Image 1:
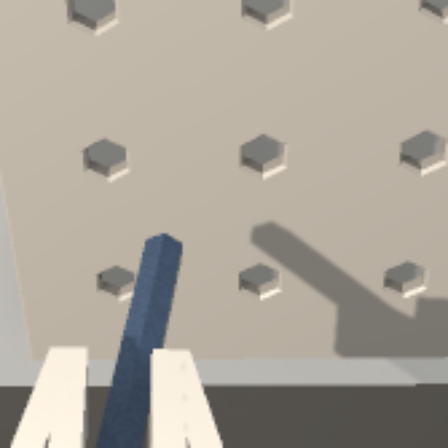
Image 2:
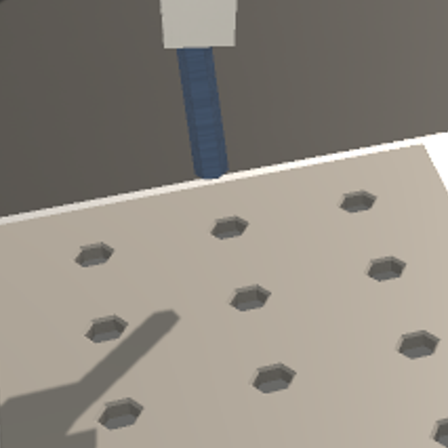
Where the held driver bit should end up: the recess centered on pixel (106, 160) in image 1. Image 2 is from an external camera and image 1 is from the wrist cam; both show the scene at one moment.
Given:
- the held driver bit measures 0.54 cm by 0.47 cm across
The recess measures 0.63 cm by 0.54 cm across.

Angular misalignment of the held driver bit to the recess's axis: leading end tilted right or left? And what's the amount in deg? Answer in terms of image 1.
right, 6°
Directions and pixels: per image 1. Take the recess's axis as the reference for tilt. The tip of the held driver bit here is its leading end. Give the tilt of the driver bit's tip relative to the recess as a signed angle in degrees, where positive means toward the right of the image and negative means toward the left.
+6°
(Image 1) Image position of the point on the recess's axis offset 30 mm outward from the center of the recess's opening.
(89, 308)
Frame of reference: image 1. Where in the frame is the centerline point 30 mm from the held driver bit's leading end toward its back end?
(125, 419)
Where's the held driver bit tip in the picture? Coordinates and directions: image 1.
(164, 247)
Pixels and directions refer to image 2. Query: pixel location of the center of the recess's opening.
(228, 227)
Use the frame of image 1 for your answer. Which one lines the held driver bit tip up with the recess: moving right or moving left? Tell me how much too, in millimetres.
left, 8.6 mm
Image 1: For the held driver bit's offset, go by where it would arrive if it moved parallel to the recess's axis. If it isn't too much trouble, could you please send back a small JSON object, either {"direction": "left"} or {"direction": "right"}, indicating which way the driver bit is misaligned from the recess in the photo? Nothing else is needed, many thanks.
{"direction": "right"}
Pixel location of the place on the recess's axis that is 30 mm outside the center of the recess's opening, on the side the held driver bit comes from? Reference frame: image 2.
(207, 75)
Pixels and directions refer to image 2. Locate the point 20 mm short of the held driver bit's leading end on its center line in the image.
(195, 60)
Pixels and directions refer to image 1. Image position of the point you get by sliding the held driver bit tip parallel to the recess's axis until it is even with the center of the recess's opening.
(168, 171)
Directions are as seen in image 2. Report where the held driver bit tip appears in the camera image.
(212, 173)
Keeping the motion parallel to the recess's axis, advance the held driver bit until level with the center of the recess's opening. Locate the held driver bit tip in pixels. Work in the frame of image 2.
(223, 256)
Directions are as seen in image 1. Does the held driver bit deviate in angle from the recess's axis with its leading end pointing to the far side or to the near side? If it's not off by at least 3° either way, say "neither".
neither
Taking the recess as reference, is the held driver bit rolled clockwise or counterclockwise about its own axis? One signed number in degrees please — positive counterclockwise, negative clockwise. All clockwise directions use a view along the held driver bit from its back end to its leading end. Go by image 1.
-5
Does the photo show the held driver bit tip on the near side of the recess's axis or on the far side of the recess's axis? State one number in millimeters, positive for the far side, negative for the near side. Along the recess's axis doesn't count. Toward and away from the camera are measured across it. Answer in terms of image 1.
1.0
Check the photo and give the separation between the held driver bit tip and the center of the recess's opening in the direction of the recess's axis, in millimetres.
16.3 mm
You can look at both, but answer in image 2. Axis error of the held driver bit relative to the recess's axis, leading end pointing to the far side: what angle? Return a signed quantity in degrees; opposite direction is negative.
-6
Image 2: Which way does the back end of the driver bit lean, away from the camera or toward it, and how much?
Away from the camera, 6 degrees.
